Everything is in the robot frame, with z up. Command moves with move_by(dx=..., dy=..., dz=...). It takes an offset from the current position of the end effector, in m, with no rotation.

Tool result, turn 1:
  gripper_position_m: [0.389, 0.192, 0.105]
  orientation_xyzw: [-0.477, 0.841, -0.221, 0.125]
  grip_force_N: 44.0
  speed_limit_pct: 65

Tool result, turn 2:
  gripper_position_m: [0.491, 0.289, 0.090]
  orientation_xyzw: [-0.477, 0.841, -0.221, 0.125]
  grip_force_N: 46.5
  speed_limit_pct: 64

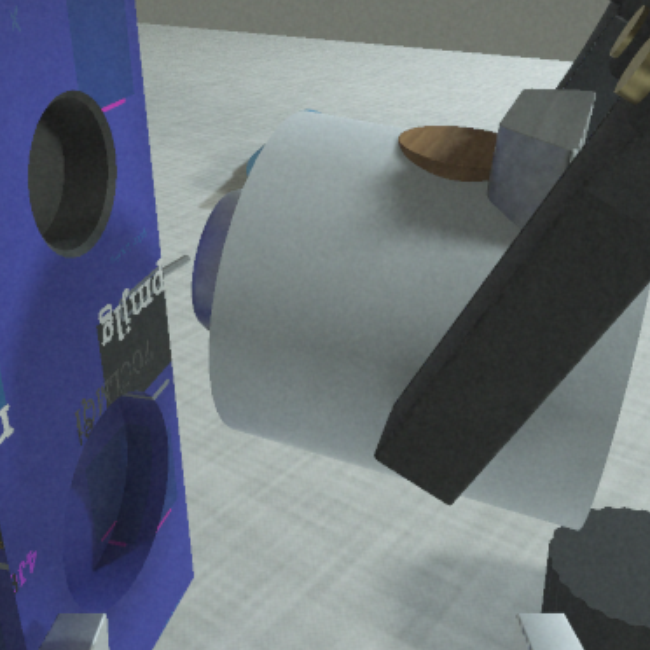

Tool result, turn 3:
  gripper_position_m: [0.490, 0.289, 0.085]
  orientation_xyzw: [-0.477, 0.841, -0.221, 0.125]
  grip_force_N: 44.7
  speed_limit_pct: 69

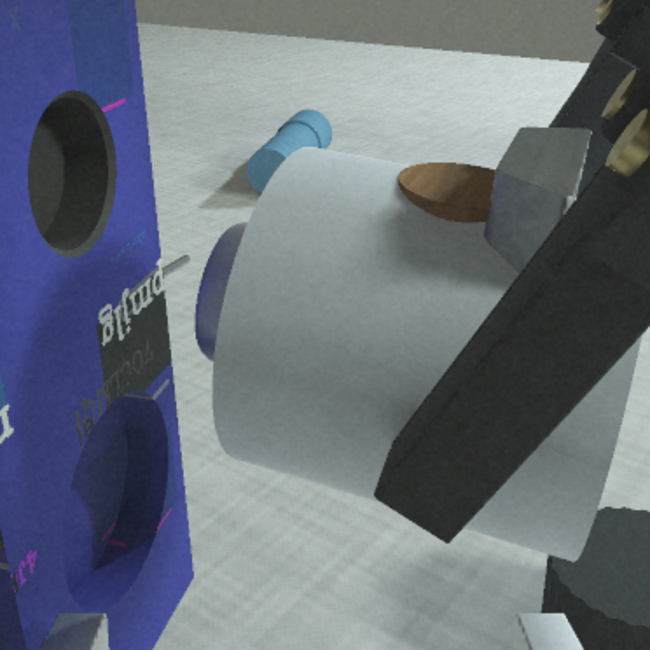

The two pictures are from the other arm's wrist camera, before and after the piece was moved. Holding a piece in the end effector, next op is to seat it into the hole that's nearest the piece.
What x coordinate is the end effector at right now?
0.490
